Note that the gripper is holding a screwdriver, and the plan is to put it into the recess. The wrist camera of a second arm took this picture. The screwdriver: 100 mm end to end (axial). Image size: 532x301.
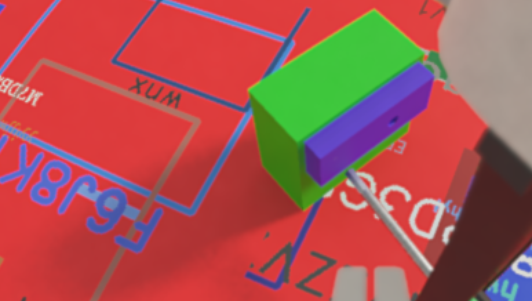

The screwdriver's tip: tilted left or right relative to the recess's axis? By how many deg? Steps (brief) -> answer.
Tip at (348, 171)
30 mm back along its center line: (398, 234)
If it were straight, that would be at (404, 229)
The difference has a component of 7.4 px left
At about 2.86 px/mm, that's 7.4 / 2.86 = 2.6 mm
Its tail end leans asin(2.6 / 30) = 5° that way, so its tip points right
Final answer: 5° right
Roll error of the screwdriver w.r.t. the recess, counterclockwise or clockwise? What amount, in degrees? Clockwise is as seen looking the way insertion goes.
Can't tell exactly from this view: somewhere between 61° clockwise and 3° clockwise. I'd look again from closer, or from another side.
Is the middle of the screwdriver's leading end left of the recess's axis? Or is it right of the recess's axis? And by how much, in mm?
24.2 mm left
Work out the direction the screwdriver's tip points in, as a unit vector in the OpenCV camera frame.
[-0.59, -0.74, 0.32]
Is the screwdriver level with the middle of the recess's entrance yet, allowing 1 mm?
yes
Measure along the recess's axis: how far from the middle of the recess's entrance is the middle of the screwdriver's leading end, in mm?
0.3 mm
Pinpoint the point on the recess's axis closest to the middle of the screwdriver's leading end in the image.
(394, 121)
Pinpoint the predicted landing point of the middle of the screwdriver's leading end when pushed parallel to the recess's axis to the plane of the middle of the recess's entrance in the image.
(348, 170)
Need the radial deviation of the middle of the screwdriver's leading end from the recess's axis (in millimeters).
24.4
